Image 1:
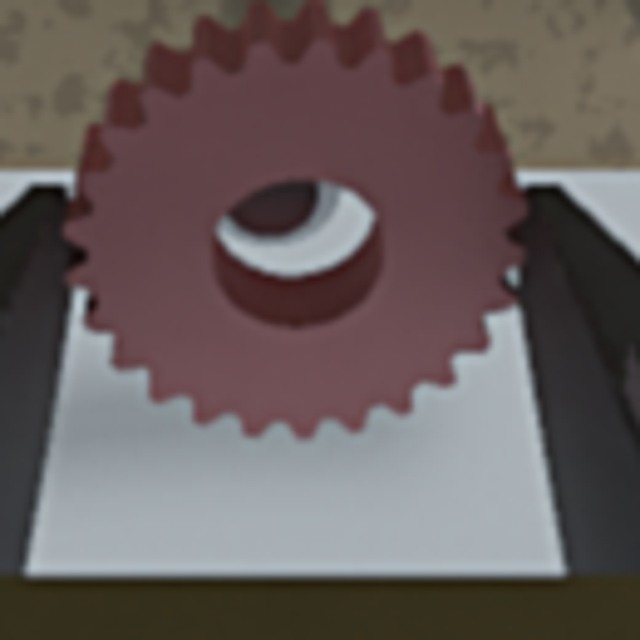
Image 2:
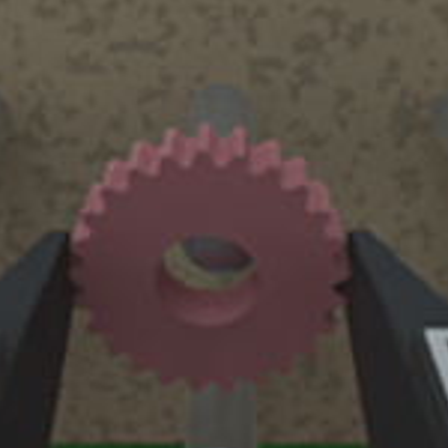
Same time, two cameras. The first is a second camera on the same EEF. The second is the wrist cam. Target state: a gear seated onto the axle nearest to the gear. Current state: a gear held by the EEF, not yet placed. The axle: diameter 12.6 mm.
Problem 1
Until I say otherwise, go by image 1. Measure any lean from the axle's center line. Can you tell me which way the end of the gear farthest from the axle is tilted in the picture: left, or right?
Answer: Right
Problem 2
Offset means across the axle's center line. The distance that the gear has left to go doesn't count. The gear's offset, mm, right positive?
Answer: 2.0 mm
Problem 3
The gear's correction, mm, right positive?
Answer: -2.0 mm
